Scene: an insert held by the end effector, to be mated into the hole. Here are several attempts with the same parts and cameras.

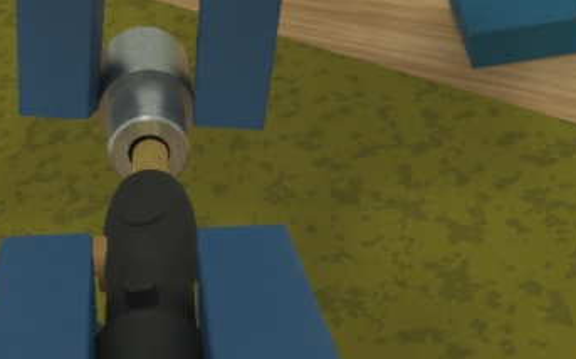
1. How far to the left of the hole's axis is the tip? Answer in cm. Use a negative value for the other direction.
-0.02
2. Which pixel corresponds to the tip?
x=150, y=153
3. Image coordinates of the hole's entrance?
x=149, y=153
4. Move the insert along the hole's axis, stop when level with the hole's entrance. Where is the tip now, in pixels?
x=150, y=152

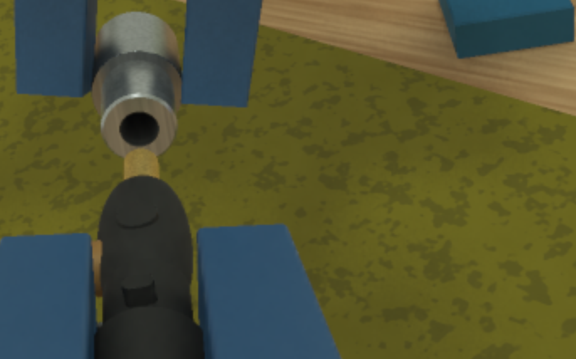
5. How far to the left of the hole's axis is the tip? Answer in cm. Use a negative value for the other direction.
0.00
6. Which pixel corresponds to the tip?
x=140, y=163
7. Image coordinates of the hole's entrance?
x=139, y=129
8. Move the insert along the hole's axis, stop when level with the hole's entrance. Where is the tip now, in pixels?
x=139, y=129

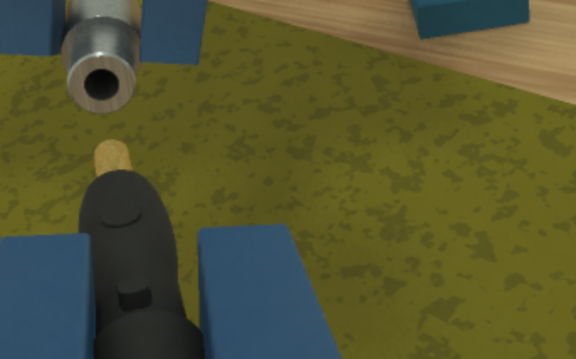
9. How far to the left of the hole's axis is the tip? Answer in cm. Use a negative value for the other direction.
-0.15
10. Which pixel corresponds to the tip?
x=110, y=153
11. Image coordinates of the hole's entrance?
x=101, y=84
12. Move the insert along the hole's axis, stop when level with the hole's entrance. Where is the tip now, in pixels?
x=111, y=63

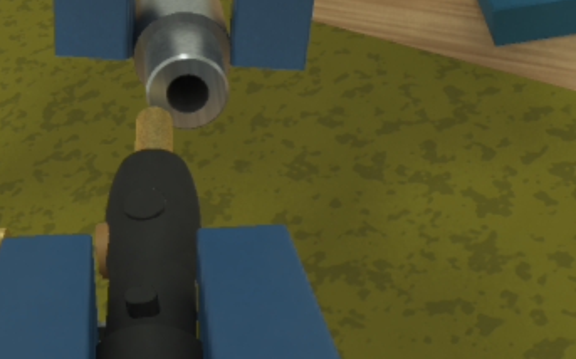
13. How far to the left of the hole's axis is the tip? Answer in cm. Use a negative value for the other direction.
0.47
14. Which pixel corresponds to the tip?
x=154, y=119
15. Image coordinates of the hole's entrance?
x=187, y=93
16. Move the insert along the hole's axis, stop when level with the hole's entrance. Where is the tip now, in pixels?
x=153, y=115

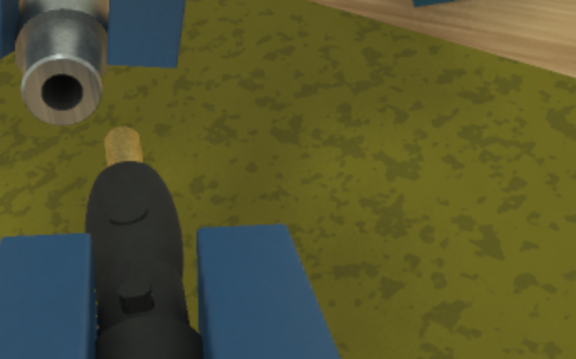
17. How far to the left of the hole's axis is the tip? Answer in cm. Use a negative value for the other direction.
-0.78
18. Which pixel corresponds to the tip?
x=122, y=140
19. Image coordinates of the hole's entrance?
x=62, y=92
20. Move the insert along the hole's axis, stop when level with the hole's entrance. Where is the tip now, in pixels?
x=121, y=125

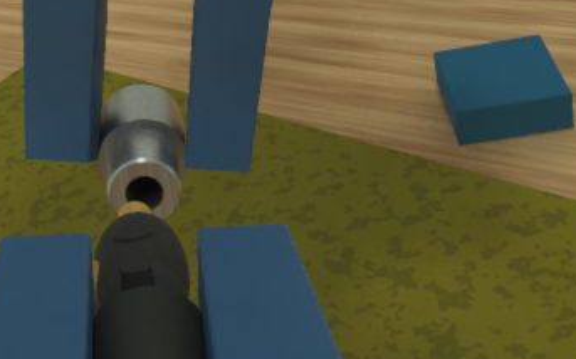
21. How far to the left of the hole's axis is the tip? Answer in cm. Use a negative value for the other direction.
0.15
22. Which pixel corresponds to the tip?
x=134, y=217
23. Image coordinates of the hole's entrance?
x=144, y=193
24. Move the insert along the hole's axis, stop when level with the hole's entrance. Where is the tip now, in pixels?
x=133, y=182

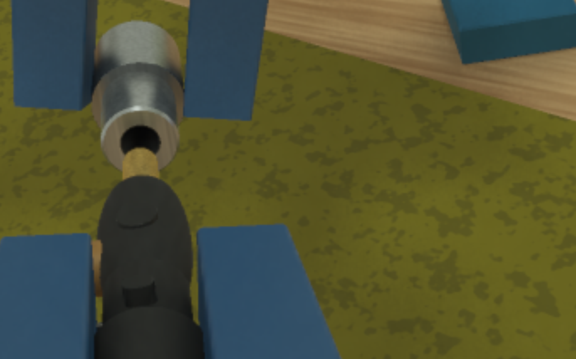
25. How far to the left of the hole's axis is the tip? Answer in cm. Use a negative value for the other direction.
0.01
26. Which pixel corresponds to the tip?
x=140, y=162
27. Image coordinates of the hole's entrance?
x=140, y=143
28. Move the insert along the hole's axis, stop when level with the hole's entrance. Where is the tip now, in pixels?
x=139, y=144

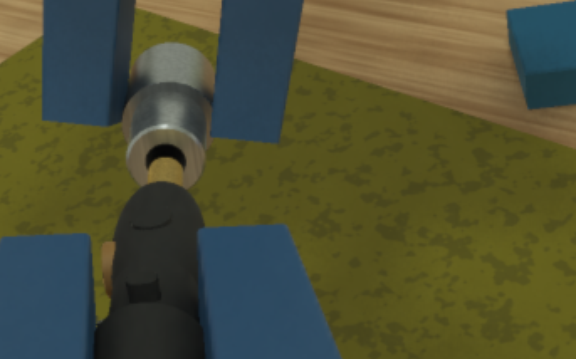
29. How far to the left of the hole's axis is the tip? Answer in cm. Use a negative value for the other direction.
-0.01
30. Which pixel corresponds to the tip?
x=165, y=172
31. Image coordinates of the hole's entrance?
x=165, y=162
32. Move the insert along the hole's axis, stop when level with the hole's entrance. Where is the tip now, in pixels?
x=166, y=162
